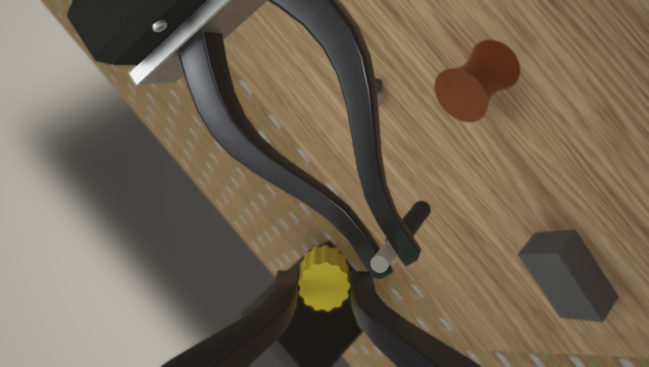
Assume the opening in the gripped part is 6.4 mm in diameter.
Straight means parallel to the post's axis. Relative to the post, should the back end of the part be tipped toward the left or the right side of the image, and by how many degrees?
Toward the left side, 21 degrees
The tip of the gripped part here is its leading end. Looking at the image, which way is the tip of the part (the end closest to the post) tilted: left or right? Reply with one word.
left
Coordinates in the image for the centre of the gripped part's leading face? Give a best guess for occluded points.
(324, 267)
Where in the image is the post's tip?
(379, 264)
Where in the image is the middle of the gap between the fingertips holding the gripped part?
(324, 276)
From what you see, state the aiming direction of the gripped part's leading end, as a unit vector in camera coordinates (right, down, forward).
[0.00, -0.19, 0.98]
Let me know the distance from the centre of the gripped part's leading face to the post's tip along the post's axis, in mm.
5.0 mm
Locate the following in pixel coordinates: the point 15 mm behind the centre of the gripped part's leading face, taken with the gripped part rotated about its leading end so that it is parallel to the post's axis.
(307, 284)
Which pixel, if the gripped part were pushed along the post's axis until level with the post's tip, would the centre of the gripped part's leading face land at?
(329, 262)
